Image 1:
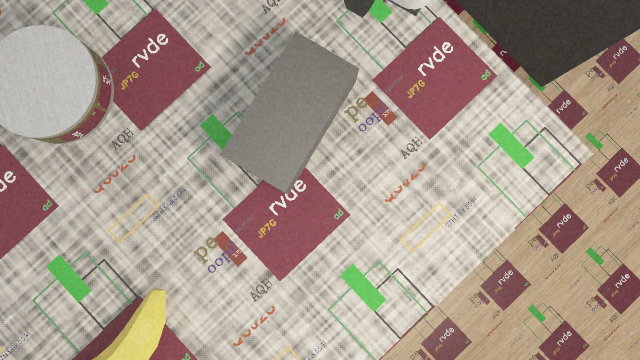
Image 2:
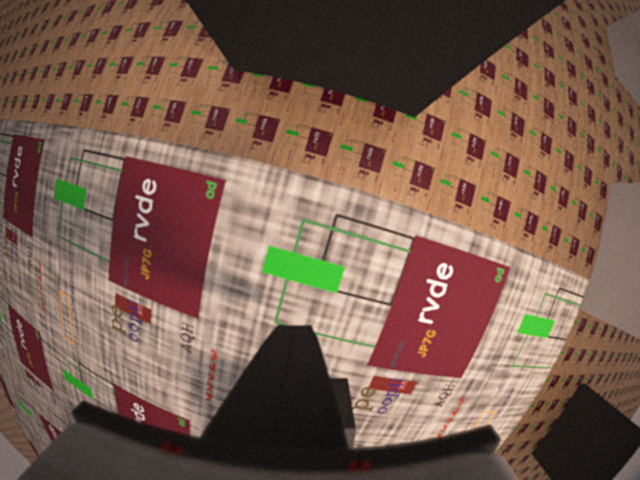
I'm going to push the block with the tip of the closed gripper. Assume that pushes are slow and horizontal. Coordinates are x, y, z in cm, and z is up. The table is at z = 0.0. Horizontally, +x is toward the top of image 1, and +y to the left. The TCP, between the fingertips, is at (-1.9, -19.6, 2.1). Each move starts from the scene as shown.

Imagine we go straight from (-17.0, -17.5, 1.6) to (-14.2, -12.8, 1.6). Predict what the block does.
It slides, and turns clockwise by about 25° (seen from above).

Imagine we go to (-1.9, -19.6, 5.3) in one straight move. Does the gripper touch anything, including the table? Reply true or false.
false

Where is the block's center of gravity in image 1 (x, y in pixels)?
(291, 116)

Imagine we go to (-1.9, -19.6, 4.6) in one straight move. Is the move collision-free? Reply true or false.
true

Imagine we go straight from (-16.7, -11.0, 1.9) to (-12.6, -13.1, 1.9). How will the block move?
It slides along with almost no turn.

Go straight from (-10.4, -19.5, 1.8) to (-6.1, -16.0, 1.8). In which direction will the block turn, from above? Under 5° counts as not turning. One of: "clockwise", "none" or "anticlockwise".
anticlockwise

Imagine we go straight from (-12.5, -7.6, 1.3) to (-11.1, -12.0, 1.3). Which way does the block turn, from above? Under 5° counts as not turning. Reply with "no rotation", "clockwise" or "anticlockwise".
anticlockwise

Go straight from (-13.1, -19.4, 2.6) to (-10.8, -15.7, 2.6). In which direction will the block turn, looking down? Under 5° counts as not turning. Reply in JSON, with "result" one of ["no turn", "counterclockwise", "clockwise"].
{"result": "no turn"}

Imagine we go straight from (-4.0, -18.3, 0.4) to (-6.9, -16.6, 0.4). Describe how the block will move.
It slides along with almost no turn.

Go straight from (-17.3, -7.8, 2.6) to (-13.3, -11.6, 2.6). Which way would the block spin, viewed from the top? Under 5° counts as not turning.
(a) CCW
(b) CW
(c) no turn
c

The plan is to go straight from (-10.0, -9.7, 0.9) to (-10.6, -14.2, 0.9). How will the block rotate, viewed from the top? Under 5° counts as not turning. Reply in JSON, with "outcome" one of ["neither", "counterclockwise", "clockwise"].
{"outcome": "counterclockwise"}

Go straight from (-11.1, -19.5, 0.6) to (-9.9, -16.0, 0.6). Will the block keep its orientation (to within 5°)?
No.

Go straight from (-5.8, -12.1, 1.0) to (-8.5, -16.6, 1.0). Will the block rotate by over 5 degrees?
Yes.
